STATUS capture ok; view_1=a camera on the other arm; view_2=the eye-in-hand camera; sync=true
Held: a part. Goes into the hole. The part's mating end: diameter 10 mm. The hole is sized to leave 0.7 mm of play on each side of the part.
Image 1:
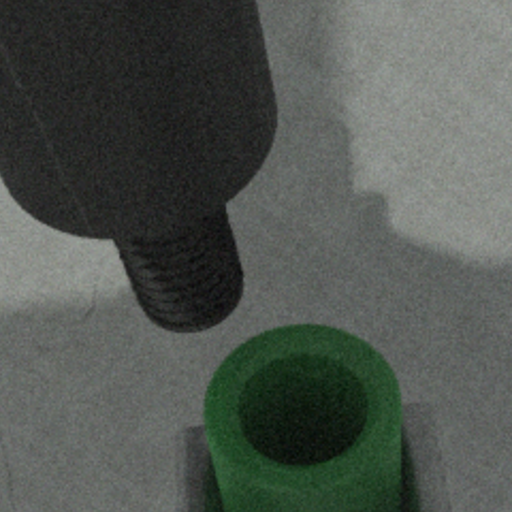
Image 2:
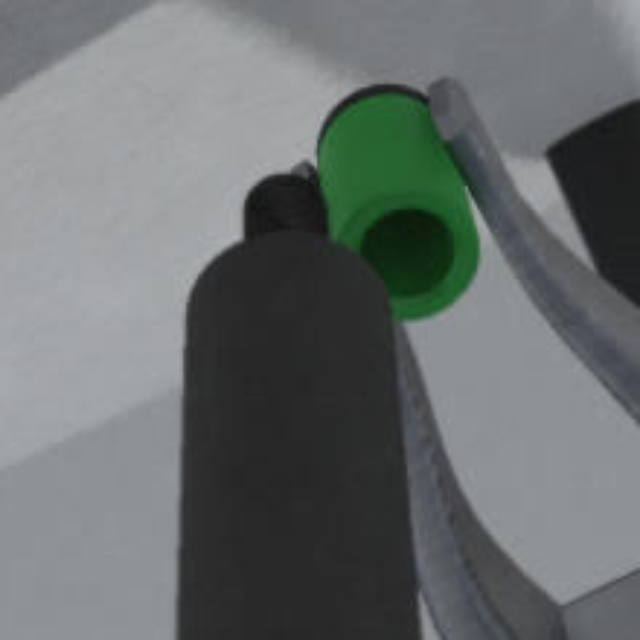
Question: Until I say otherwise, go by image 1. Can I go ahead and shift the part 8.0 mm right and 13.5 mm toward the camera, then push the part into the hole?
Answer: Not yet. Tilt the part's back end 4° right, pivoting on its leading end. Then make that move, and slide it straight in.
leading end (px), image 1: (192, 290)
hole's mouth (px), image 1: (302, 402)
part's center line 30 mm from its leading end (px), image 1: (110, 49)
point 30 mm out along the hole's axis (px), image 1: (277, 170)
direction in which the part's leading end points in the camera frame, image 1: [0.08, 0.53, 0.84]
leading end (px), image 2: (285, 211)
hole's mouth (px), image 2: (407, 258)
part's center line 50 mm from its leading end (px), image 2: (294, 498)
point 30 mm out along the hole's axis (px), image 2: (441, 407)
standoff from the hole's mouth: 0.5 mm
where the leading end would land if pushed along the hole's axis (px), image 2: (285, 209)
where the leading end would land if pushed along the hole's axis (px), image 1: (192, 293)
